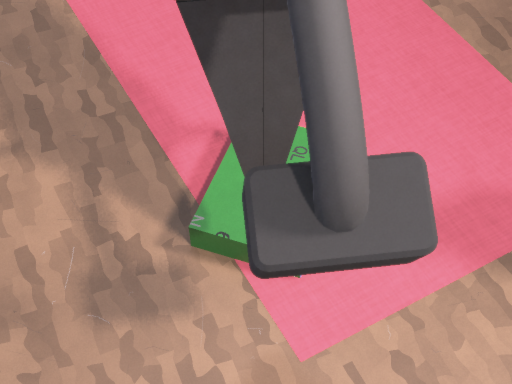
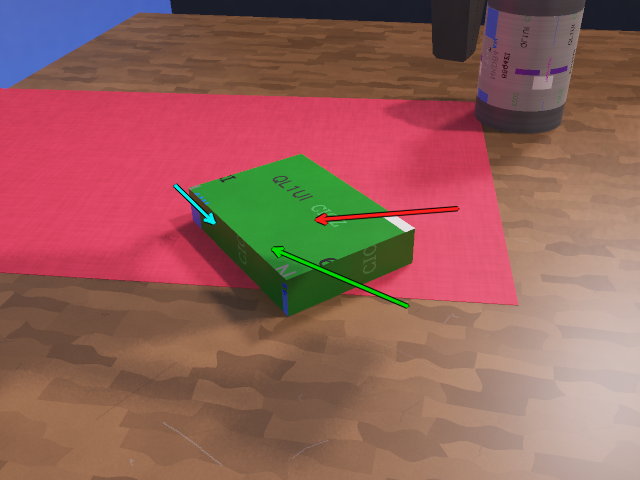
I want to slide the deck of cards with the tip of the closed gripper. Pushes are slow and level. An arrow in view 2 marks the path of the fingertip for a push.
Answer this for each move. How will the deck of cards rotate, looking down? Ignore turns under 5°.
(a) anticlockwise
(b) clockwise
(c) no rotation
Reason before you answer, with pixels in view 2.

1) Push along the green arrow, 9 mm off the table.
Center of mass: [295, 223]
Path: [407, 306] to [273, 249]
Looking along the push, its line passes 22 mm left of the center of mass.
Pushing on the left turns it clockwise.
Answer: b
